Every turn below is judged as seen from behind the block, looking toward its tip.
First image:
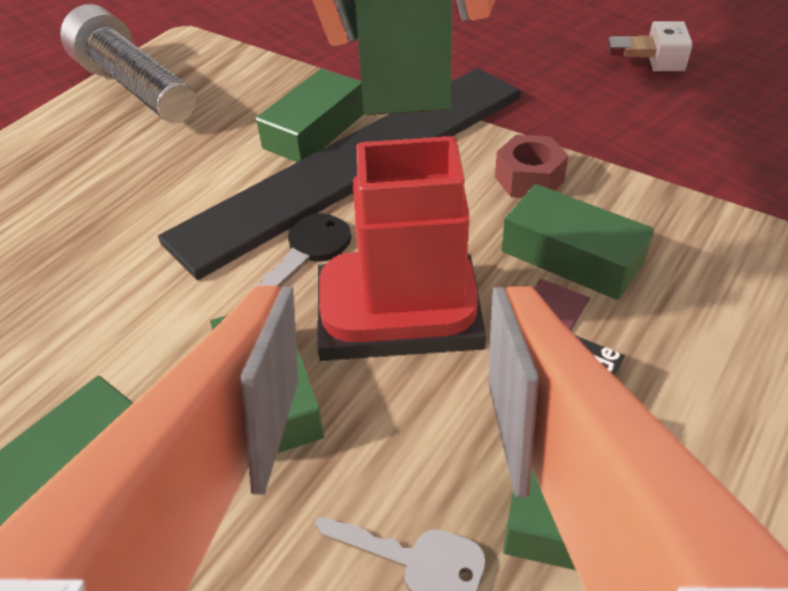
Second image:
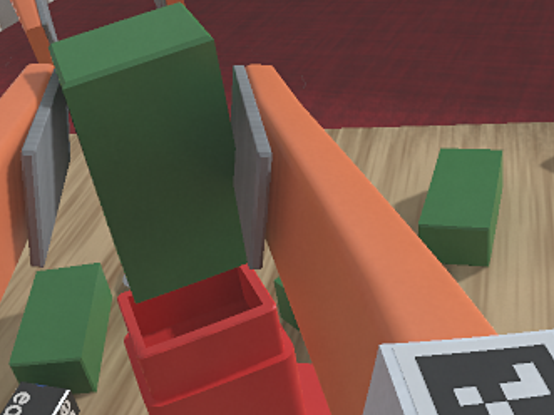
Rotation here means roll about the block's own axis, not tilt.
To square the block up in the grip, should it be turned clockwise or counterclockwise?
clockwise

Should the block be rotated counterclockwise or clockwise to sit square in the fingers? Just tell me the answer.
clockwise
